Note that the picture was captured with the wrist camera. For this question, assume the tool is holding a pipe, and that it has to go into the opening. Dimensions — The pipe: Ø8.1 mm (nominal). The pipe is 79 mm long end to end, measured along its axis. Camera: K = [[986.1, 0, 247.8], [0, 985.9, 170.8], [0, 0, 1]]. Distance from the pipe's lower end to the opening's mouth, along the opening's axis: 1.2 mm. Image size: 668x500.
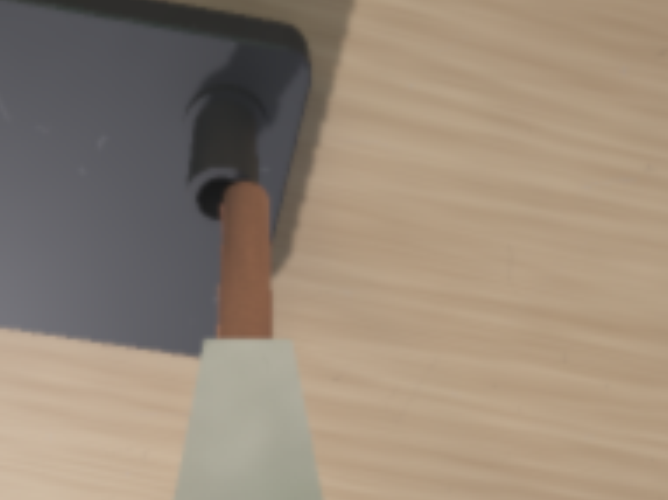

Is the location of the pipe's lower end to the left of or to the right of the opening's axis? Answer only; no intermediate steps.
right

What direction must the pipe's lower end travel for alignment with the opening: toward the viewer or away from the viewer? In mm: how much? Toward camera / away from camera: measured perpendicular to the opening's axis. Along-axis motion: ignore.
away, 0.4 mm
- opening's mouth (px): (222, 199)
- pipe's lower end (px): (245, 201)
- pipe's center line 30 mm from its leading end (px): (245, 303)
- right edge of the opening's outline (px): (247, 200)
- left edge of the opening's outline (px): (196, 198)
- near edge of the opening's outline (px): (222, 176)
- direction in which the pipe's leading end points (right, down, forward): [0.00, -0.48, 0.88]
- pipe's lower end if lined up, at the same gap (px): (221, 202)
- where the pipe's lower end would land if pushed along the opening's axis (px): (245, 198)
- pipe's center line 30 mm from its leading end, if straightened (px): (245, 303)
